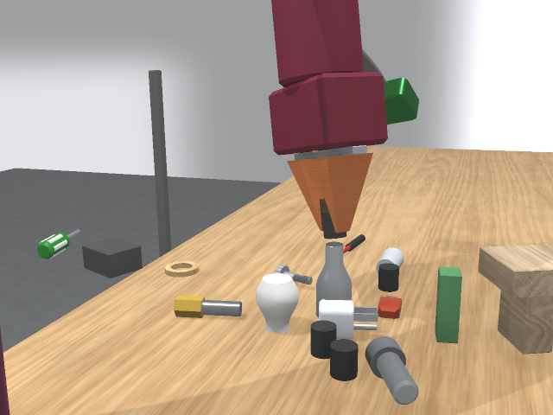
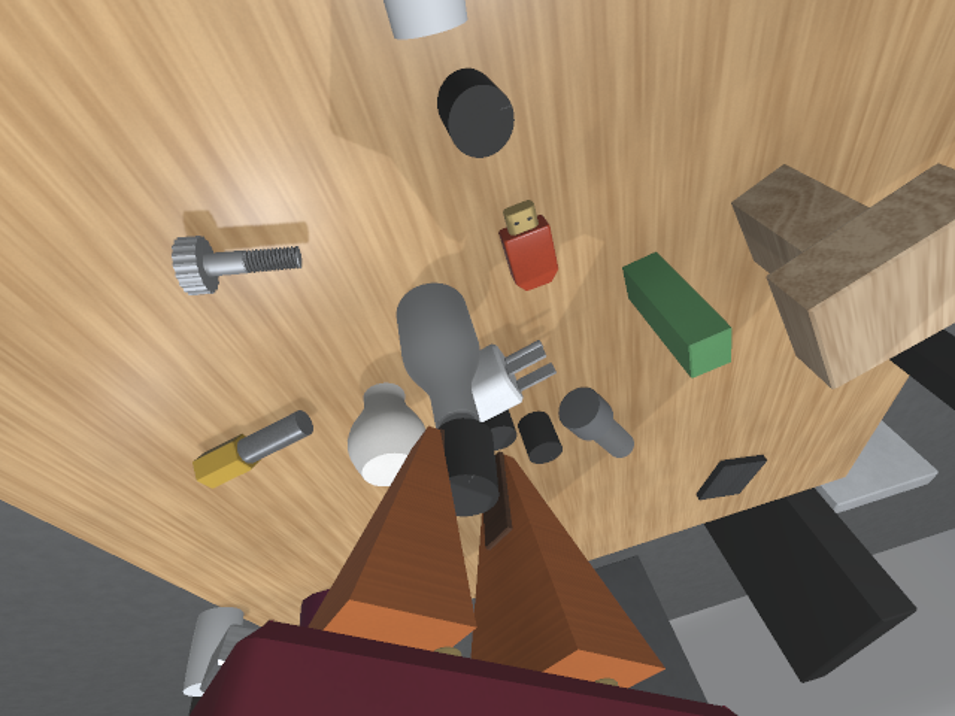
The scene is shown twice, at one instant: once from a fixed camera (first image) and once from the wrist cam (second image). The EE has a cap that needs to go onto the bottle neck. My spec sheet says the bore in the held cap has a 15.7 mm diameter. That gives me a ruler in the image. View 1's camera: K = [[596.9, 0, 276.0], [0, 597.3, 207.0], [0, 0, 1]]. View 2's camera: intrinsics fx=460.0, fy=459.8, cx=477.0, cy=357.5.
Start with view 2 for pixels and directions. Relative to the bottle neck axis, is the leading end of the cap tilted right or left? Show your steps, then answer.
Leading end at (463, 438)
20 mm back along its center line: (465, 489)
If it were straight, that would be at (476, 492)
The difference has a component of 10.2 px left
At about 3.45 px/mm, that's 10.2 / 3.45 = 3.0 mm
Its tail end leans asin(3.0 / 20) = 9° that way, so its leading end points right
So: Right

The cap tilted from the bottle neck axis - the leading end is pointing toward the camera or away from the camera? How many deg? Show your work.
If it were straight, the cap would be seen about 53° from end-on
It's seen about 47° from end-on
Its tail end leans 53 - 47 = 6° toward the camera, so its leading end points away from the camera
So: Away, 6°

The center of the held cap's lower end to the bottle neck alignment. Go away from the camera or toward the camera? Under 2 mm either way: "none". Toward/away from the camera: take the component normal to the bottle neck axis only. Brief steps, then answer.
View 2: leading end at (463, 438), bottle neck at (458, 425)
View 1: leading end at (335, 237), bottle neck at (334, 244)
Let g be the gap along the axis, d the offset away from view 2's camera, and s the offset to the right in view 2
s ≈ 0.6 mm
In view 2 it looks 4.6 mm out along the axis: 0.78 g + 0.63 d = 4.6
In view 1 it looks 5.9 mm out along the axis: 0.95 g - 0.28 d - 0.1 s = 5.9
Solving: g = 6.2 mm, d = -0.3 mm
So: none
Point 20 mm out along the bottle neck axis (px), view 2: (470, 475)
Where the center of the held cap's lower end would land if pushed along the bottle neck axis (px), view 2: (459, 424)
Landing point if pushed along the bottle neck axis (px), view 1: (335, 244)

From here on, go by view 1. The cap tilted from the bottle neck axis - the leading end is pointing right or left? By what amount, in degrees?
Right, 6°

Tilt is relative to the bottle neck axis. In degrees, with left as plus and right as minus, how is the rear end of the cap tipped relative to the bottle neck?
+6°
